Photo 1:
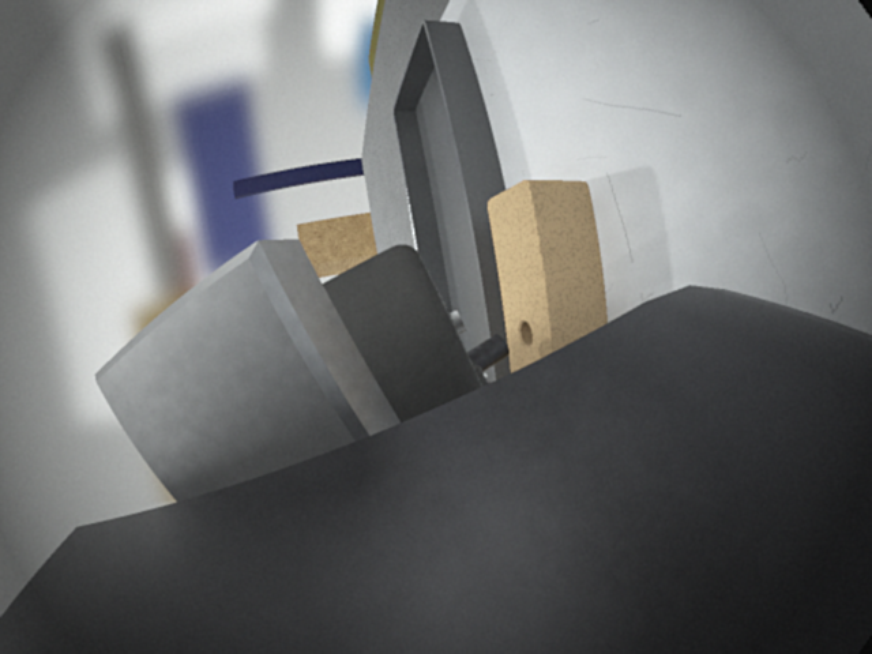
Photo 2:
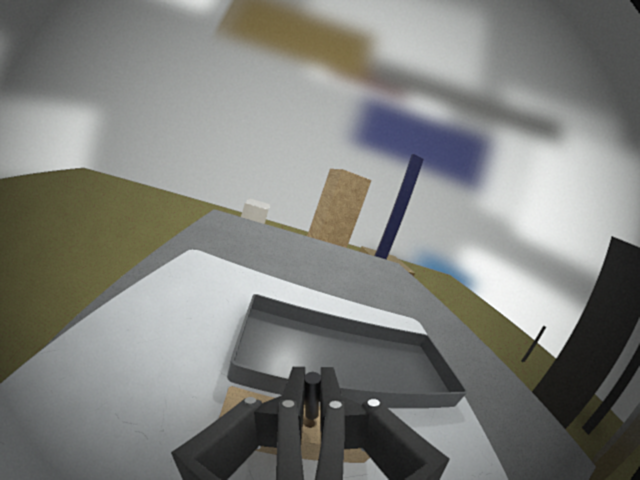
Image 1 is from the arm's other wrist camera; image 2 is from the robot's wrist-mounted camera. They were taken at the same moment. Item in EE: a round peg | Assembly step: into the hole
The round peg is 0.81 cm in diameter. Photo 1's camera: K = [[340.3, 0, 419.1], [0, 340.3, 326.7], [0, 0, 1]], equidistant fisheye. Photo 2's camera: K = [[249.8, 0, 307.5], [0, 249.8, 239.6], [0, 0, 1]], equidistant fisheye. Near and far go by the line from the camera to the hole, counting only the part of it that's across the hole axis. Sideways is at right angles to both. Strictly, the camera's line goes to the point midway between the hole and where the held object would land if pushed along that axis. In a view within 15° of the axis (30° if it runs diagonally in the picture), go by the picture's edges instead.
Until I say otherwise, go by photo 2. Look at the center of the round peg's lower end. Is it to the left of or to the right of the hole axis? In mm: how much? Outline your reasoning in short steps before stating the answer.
Tip at [311, 414], hole at [309, 421]
Gap along the axis ≈ 9.6 mm
Pushed straight in, it lands at [306, 422]
Its miss has a component of 2.0 px to the left
Scale that way ≈ 1.63 px/mm
Offset = 2.0 / 1.63 = 1.2 mm
Final answer: 1.2 mm left
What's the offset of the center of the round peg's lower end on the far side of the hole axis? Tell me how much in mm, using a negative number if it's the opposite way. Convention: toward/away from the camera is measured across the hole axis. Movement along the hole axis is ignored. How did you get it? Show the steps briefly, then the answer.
Photo 2: tip at [311, 414], hole at [309, 421]
Photo 1: tip at [501, 344], hole at [525, 334]
Let g be the gap along the axis, d the offset away from photo 2's camera, and s the offset to the right in photo 2
s ≈ -1.2 mm
In photo 2 it looks 4.8 mm out along the axis: 0.61 g + 0.79 d = 4.8
In photo 1 it looks 8.2 mm out along the axis: 0.88 g + 0.38 d - 0.3 s = 8.2
Solving: g = 9.4 mm, d = -1.2 mm
Final answer: -1.2
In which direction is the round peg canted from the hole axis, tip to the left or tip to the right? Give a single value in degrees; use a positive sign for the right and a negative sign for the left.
15
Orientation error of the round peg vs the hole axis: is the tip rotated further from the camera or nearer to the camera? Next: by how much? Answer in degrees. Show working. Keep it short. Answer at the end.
Tip at [311, 414]
30 mm back along its center line: [312, 383]
If it were straight, that would be at [331, 383]
The difference has a component of 7.3 px nearer to the camera
At about 1.32 px/mm, that's 7.3 / 1.32 = 5.5 mm
Its back end leans asin(5.5 / 30) = 11° that way, so its tip points further from the camera
Final answer: 11° further
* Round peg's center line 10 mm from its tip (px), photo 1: [477, 360]
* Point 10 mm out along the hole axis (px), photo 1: [499, 339]
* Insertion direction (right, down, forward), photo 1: [0.96, -0.19, 0.20]
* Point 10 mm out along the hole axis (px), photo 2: [314, 413]
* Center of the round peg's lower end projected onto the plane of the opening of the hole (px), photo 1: [526, 339]
